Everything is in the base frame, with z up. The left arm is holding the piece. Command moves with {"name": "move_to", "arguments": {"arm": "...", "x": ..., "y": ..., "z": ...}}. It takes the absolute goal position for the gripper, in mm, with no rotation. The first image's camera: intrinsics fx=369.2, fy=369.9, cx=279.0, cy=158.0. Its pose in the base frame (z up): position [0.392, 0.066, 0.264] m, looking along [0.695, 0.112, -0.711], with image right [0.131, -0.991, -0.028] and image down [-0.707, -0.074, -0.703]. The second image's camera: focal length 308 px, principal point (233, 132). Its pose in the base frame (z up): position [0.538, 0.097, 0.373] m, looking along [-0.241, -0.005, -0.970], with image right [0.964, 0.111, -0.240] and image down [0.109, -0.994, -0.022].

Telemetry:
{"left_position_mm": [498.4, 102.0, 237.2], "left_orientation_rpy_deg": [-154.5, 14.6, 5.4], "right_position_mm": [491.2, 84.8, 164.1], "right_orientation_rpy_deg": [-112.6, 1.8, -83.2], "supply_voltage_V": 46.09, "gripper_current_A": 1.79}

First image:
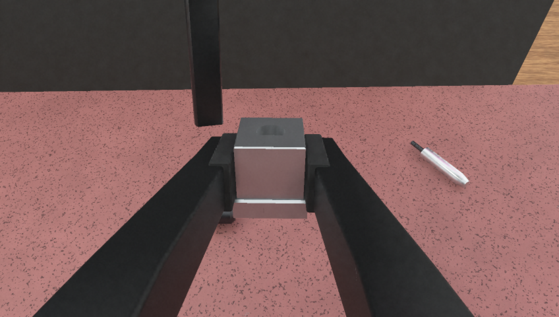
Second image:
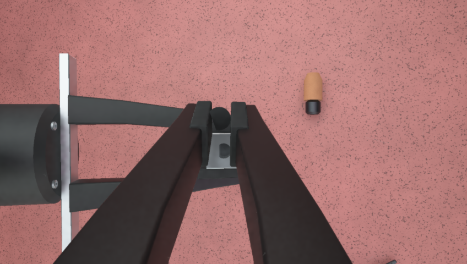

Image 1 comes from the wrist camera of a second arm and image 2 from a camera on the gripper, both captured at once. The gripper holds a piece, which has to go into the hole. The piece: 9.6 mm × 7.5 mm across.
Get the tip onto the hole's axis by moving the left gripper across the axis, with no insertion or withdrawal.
{"name": "move_to", "arguments": {"arm": "left", "x": 501.0, "y": 81.4, "z": 236.5}}

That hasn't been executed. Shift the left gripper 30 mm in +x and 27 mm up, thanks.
{"name": "move_to", "arguments": {"arm": "left", "x": 528.4, "y": 102.0, "z": 264.2}}
